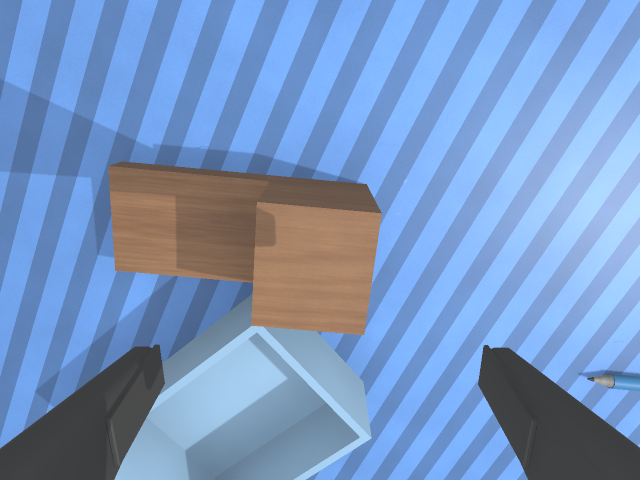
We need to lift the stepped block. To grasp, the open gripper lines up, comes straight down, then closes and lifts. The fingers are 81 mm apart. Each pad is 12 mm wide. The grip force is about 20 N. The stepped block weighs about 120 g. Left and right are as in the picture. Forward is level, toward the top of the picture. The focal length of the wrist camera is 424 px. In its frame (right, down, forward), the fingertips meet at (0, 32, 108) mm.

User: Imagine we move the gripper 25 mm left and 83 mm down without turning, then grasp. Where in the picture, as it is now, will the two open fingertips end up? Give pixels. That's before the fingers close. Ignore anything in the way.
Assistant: (172, 251) and (356, 251)

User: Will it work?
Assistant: No.

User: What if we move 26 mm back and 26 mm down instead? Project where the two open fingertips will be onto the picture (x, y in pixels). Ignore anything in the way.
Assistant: (199, 384) and (443, 385)

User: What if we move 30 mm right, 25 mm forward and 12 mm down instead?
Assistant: (283, 256) and (590, 256)

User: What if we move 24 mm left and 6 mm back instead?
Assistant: (72, 383) and (383, 384)

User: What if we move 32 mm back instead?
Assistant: (174, 461) and (464, 462)

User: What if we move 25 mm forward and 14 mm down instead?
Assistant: (169, 253) and (473, 253)

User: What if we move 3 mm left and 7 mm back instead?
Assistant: (155, 386) and (467, 387)

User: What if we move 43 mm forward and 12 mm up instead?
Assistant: (115, 211) and (528, 212)
